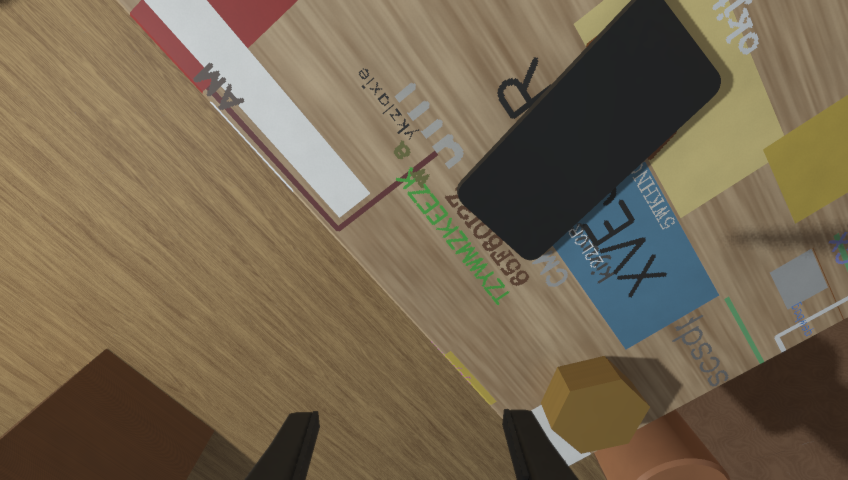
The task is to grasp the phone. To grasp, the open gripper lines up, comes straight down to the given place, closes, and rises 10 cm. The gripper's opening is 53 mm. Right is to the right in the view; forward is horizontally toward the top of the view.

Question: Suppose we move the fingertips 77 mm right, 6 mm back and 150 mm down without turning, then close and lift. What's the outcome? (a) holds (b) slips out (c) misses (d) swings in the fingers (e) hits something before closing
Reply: b

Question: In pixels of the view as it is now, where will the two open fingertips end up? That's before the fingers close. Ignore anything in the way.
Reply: (490, 242) and (570, 242)

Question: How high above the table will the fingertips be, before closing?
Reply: 4 mm

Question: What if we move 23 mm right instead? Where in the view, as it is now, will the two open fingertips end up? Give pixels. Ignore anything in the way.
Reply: (399, 416) and (581, 414)
